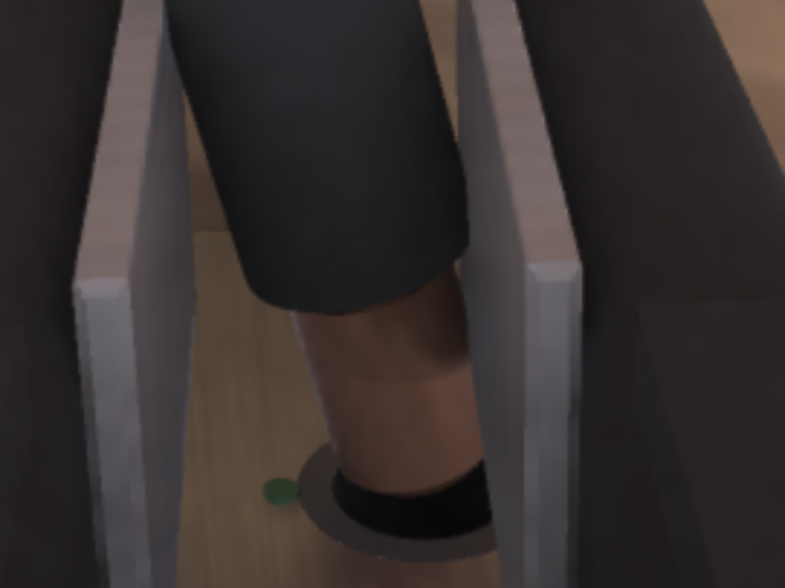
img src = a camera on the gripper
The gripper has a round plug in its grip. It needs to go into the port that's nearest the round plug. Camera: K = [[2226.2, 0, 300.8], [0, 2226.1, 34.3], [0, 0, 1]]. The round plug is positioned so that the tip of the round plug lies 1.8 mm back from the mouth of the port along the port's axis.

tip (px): [422, 459]
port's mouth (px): [420, 488]
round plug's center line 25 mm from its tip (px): [306, 60]
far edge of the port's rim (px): [421, 439]
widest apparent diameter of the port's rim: 177 px
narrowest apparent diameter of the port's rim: 101 px
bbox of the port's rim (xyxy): [331, 439, 509, 540]
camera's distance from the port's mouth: 12.5 cm
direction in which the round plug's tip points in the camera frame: [0.26, 0.88, 0.40]
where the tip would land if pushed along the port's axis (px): [421, 488]

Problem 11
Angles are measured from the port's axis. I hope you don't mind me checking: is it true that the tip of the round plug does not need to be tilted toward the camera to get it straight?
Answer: No

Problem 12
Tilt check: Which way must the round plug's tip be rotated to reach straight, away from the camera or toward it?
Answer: The tip must be rotated 3.0° toward the camera.

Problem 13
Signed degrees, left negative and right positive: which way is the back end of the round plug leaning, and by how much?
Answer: -14.9°

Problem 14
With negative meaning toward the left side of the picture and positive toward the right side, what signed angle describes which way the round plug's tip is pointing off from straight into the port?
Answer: +14.9°

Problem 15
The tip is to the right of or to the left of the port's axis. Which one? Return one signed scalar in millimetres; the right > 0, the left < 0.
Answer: 0.1

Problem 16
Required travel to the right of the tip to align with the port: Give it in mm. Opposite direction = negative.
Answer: -0.1
